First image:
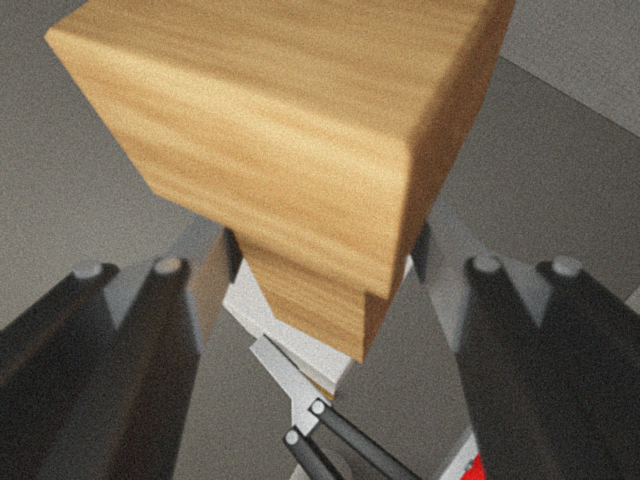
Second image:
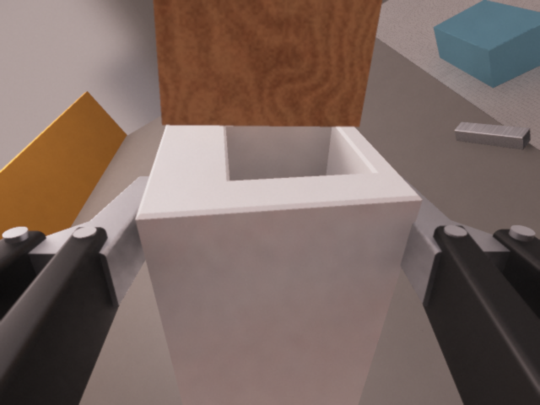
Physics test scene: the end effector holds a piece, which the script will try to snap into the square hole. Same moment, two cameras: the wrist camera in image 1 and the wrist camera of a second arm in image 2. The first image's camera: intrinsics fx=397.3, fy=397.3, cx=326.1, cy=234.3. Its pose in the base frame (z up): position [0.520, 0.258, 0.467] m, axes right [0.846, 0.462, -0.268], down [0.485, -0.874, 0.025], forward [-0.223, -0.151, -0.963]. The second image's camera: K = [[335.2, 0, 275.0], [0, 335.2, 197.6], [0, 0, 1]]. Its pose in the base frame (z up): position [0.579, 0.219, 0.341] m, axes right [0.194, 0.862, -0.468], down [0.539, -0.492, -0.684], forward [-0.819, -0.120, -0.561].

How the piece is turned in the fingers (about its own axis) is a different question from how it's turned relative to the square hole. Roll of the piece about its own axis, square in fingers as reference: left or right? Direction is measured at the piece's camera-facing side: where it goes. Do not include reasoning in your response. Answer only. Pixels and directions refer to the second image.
Left
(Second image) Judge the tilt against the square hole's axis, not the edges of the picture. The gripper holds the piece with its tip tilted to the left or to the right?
The tip is tilted to the left.
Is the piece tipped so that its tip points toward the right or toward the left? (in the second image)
Its tip points toward the left.
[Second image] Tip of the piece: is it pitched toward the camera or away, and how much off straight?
Toward, 8°
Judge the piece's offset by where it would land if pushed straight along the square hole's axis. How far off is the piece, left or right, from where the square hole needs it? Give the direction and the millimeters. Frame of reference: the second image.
11.4 mm left
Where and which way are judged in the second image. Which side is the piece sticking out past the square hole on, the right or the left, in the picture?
left
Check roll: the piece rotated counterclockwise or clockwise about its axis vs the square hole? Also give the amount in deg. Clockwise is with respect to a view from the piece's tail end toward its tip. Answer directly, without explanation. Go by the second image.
Counterclockwise, 7°
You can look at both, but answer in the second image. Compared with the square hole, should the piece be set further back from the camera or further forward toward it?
Further back
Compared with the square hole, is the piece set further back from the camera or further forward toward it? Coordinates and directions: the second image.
Further forward
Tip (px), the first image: (340, 298)
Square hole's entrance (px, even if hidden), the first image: (325, 263)
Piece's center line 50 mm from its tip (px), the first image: (333, 230)
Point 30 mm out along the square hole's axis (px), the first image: (325, 237)
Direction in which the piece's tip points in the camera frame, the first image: [0.07, 0.53, 0.85]
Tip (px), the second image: (248, 106)
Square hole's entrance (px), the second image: (290, 144)
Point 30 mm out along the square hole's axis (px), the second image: (295, 39)
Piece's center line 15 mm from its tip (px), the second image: (251, 36)
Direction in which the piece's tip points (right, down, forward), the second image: [-0.07, 0.90, 0.42]
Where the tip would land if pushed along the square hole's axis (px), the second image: (250, 173)
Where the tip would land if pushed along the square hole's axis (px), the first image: (338, 309)
